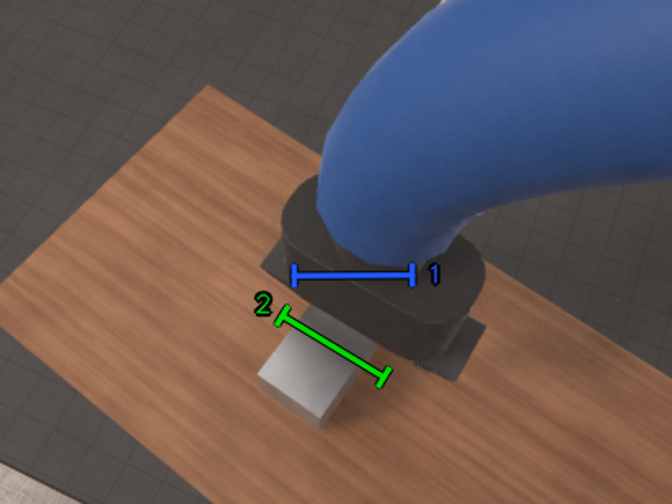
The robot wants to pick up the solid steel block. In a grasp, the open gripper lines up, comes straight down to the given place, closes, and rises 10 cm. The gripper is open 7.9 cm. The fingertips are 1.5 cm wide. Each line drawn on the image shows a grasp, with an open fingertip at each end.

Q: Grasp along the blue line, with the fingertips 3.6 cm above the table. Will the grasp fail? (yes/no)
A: yes
